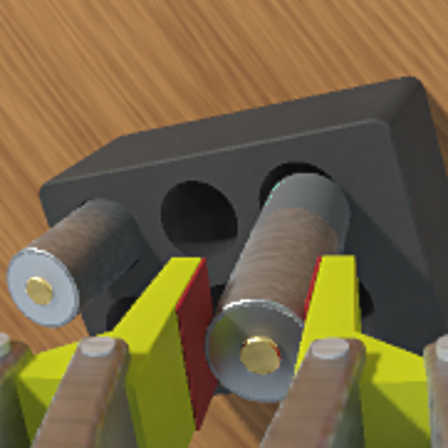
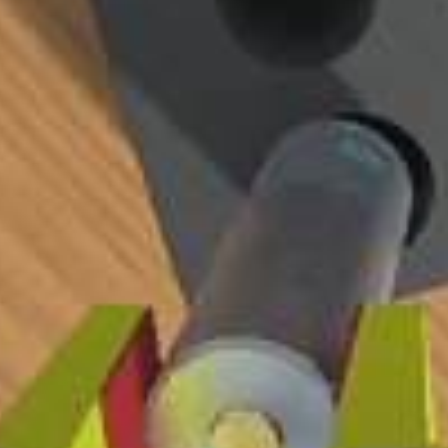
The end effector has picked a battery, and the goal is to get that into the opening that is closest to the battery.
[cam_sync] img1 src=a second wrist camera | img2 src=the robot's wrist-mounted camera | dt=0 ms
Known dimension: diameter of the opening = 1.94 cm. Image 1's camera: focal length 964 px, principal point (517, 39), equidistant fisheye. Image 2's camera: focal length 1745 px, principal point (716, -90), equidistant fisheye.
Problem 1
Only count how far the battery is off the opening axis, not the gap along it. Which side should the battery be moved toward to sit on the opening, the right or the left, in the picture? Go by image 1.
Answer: left
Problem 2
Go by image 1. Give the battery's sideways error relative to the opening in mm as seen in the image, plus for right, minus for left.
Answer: +2 mm
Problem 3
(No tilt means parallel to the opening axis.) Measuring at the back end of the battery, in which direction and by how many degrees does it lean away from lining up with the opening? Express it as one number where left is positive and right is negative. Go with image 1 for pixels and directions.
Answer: -9.3°
